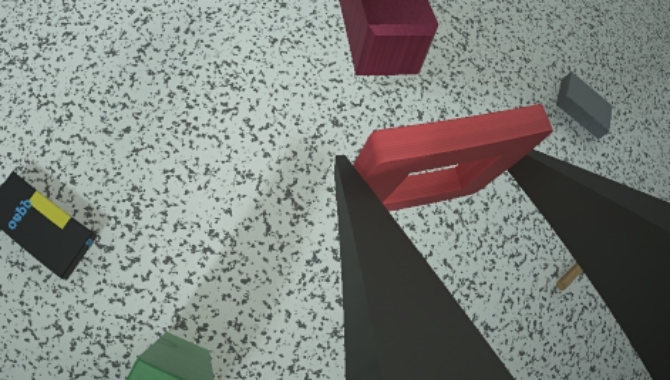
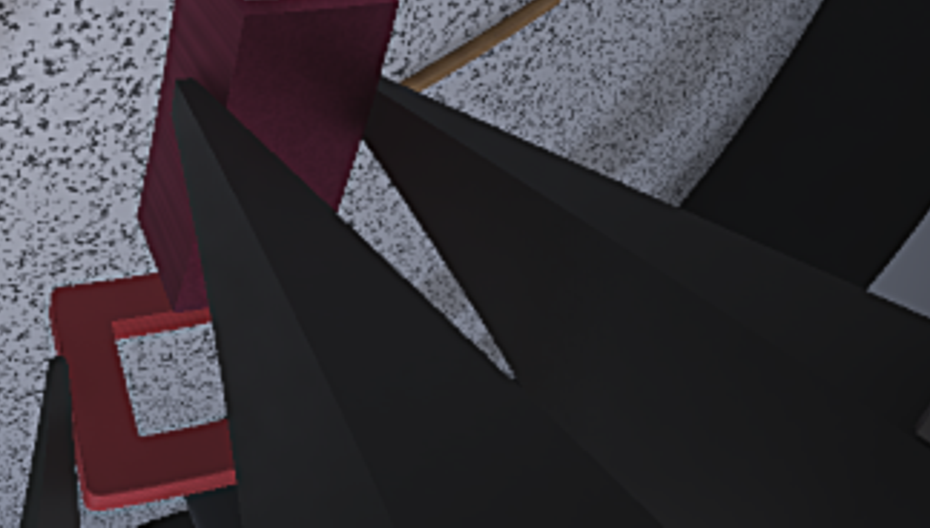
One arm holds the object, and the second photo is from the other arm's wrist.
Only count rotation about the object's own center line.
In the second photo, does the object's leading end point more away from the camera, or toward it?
Toward
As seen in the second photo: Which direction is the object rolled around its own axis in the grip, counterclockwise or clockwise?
Clockwise
